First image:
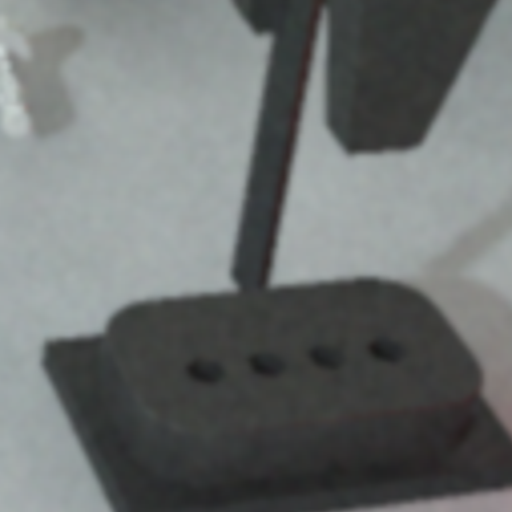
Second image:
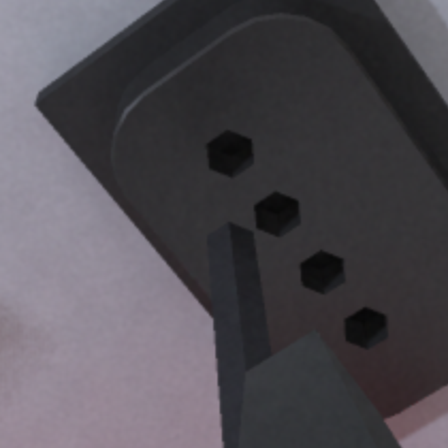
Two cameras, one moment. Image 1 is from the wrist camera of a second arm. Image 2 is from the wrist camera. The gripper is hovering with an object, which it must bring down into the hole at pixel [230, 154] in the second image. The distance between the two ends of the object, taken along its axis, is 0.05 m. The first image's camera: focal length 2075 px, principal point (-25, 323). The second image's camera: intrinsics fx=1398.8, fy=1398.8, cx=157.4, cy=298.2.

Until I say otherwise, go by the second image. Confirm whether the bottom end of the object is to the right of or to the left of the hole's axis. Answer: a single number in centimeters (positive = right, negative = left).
-0.02
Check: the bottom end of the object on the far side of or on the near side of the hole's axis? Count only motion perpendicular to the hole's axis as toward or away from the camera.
Far side
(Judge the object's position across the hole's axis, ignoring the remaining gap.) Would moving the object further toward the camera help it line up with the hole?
Yes
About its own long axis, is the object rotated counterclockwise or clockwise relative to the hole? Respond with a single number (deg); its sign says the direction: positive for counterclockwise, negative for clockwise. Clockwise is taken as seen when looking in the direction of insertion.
-1
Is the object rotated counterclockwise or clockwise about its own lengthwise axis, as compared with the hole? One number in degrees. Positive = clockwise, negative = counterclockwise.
1
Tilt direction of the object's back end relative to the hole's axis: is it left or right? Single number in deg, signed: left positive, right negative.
-2
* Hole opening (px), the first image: (205, 371)
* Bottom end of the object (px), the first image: (249, 281)
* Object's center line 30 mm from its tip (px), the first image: (296, 27)
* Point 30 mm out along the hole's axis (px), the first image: (251, 141)
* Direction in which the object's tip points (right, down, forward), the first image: [-0.08, 0.81, 0.58]
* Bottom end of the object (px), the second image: (230, 244)
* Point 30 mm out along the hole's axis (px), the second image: (236, 312)
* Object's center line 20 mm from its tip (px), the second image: (244, 363)
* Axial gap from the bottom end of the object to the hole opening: 1.33 cm
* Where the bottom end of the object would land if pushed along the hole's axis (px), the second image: (228, 181)
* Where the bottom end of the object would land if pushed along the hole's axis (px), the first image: (228, 379)
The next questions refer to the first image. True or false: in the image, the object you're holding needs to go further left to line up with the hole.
True
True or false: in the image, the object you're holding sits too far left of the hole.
False
